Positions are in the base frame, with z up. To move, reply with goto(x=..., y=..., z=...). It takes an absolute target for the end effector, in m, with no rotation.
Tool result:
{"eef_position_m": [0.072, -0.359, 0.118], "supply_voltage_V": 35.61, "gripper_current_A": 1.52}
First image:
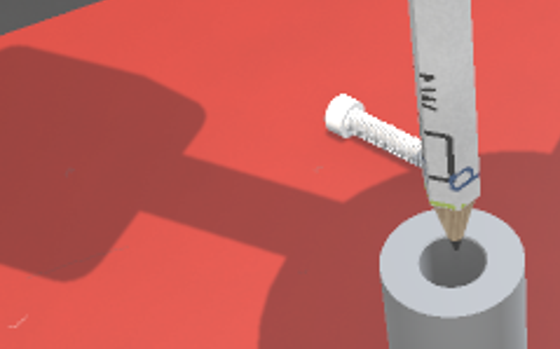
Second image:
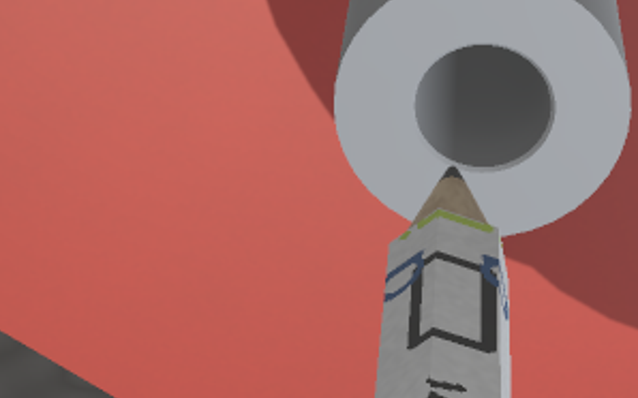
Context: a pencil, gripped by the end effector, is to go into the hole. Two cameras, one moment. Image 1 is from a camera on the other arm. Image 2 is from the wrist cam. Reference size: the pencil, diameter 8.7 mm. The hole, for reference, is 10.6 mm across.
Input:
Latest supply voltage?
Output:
35.61 V
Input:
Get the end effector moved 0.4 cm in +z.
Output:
goto(x=0.072, y=-0.359, z=0.122)
